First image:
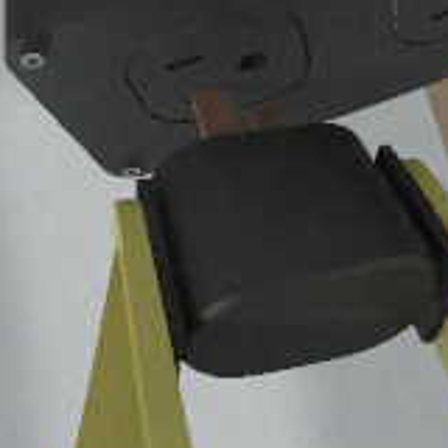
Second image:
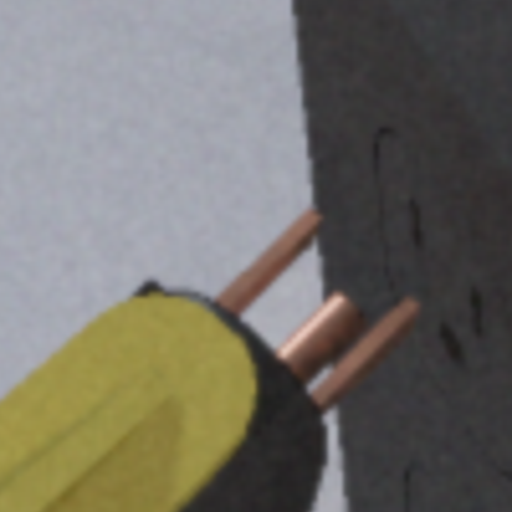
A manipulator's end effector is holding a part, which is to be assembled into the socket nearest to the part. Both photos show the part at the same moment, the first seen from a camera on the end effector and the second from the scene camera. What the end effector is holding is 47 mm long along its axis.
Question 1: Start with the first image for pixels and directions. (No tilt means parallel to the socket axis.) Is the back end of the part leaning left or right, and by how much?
Right, 6°
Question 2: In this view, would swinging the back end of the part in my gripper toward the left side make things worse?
No
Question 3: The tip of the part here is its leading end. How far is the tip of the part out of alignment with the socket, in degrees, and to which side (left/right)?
6 degrees, left
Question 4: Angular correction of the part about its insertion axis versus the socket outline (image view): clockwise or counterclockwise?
counterclockwise
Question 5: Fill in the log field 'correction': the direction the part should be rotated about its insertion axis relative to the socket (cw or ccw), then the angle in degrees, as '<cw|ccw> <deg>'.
ccw 23
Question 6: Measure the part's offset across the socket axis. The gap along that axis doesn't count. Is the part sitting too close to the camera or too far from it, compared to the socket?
Too far
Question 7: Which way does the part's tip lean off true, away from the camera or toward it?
Away
